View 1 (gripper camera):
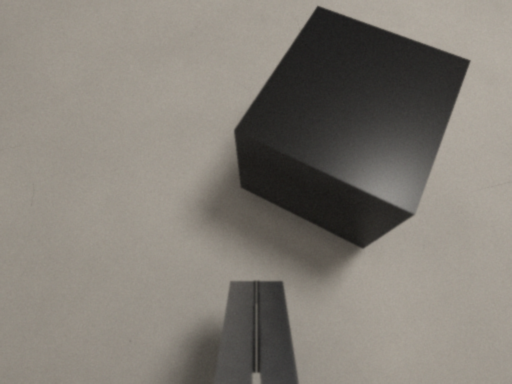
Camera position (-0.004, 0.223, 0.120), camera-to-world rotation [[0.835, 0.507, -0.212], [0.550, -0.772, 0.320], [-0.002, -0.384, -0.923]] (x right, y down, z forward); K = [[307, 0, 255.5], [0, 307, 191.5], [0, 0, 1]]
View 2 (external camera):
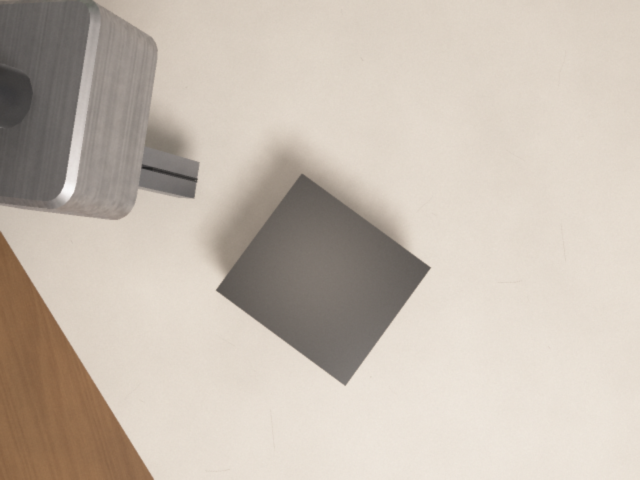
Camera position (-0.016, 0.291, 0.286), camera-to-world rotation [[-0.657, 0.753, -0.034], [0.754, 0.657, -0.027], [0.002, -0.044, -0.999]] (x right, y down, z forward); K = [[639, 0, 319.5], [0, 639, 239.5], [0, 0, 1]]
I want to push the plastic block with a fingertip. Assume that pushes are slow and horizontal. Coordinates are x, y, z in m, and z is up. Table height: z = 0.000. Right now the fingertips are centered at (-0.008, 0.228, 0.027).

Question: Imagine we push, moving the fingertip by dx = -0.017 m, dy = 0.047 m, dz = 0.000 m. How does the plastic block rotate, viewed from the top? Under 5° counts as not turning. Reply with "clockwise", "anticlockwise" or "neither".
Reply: clockwise
